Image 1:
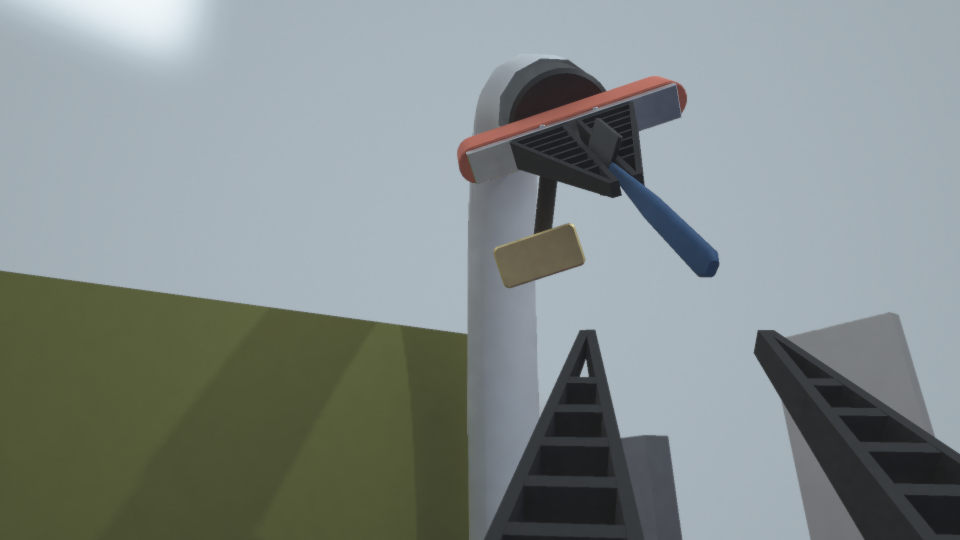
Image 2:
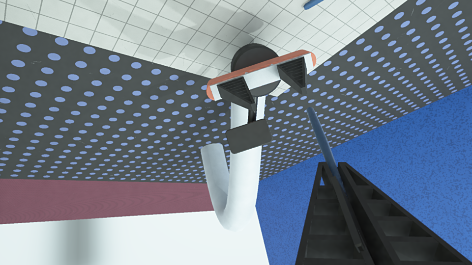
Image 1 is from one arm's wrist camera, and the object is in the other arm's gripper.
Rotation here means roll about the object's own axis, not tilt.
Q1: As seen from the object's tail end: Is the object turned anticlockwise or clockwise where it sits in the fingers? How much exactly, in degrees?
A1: anticlockwise, 29°
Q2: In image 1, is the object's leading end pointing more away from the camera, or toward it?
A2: toward
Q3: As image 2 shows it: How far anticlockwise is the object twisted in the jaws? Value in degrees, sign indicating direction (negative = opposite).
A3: 29
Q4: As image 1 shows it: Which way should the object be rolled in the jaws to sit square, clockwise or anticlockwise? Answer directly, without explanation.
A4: anticlockwise
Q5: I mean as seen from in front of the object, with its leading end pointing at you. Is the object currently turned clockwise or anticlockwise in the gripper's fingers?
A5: clockwise
